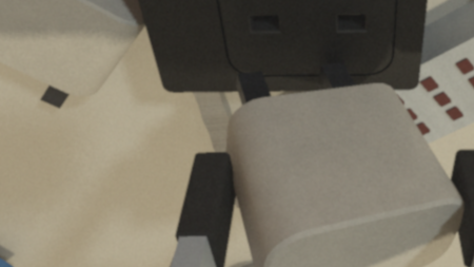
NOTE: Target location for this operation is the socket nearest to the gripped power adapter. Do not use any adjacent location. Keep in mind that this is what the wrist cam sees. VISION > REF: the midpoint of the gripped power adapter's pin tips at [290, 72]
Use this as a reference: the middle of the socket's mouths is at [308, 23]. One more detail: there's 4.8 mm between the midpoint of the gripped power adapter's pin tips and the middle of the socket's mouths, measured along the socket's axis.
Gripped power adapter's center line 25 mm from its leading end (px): [321, 144]
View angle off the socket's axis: 37°
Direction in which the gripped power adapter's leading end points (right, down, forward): [-0.34, -0.59, 0.73]
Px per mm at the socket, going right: 4.0
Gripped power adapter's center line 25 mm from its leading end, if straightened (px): [283, 148]
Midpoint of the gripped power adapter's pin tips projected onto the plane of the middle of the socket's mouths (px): [291, 60]
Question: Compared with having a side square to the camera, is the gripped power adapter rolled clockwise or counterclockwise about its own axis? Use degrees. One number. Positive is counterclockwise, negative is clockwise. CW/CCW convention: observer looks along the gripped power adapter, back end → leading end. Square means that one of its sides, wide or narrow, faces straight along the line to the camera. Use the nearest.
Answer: -24
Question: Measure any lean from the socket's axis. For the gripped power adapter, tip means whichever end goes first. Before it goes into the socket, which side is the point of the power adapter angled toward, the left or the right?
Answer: It's angled toward the left.
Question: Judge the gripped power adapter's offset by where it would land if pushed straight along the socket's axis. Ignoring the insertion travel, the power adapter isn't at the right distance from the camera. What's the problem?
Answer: It's too far from the camera.
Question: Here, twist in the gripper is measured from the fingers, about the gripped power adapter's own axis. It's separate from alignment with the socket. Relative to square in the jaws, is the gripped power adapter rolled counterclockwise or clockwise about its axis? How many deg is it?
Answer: 10° clockwise
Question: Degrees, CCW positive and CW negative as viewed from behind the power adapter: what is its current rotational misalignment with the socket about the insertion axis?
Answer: -10°
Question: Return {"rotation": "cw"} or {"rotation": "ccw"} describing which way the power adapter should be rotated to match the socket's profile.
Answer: {"rotation": "ccw"}
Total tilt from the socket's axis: 20°
